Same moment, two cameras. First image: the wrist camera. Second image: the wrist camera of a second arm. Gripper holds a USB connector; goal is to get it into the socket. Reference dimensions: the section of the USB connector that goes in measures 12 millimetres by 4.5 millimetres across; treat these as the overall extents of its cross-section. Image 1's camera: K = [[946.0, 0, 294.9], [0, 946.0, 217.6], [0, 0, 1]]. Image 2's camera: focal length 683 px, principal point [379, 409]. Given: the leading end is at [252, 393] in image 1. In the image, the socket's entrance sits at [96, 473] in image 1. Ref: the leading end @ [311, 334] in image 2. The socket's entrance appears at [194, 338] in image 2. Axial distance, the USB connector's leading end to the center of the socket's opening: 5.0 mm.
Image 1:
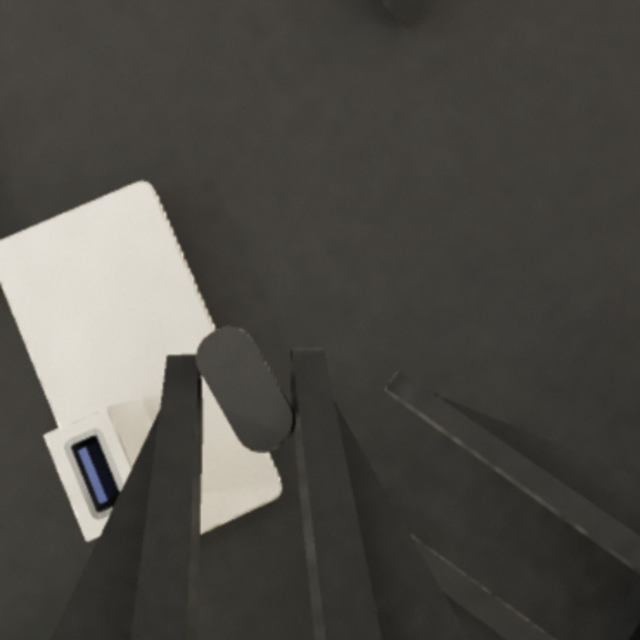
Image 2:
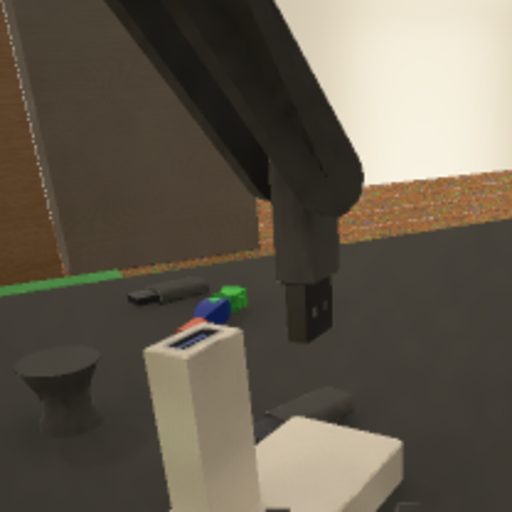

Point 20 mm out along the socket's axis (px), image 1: [73, 488]
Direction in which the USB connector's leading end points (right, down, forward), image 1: [-0.02, 0.20, 0.98]
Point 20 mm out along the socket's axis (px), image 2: [181, 248]
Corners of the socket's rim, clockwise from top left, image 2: [166, 346], [203, 328], [220, 331], [184, 349]
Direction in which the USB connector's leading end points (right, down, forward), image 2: [-0.01, 0.91, 0.41]
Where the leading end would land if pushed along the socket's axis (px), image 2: [312, 357]
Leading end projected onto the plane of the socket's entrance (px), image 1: [253, 392]

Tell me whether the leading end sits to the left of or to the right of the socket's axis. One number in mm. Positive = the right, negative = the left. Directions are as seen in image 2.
24.2

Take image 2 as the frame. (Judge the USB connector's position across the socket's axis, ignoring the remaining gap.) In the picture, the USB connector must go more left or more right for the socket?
More left

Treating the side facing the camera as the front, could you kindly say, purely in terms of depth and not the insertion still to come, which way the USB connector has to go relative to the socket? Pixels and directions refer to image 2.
Toward the back

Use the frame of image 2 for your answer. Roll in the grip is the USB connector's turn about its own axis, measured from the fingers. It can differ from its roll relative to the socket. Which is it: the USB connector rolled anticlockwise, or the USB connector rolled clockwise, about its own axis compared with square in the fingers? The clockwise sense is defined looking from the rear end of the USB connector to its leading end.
Anticlockwise

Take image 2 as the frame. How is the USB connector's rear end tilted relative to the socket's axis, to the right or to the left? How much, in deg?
Right, 1 deg

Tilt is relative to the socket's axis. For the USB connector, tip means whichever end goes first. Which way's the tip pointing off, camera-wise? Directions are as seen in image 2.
Toward the camera.

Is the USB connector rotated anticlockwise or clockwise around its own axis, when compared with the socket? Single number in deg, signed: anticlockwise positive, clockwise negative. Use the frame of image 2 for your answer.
6

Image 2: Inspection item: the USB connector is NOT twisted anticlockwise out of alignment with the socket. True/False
False
